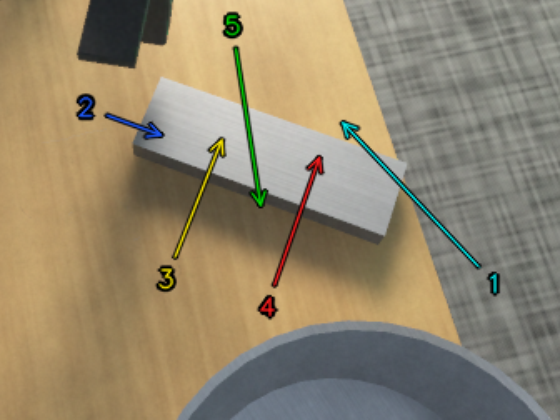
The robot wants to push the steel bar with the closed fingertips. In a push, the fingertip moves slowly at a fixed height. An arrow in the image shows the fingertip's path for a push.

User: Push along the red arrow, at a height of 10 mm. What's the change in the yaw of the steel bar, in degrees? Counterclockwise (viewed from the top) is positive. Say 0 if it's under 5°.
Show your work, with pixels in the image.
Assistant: The push goes from [274, 285] to [319, 157].
In the image, it goes mostly up.
The center of mass is at [267, 159].
The push's line passes right of the center of mass.
Pushing up, right of the center of mass, turns it counterclockwise.
Answer: 29
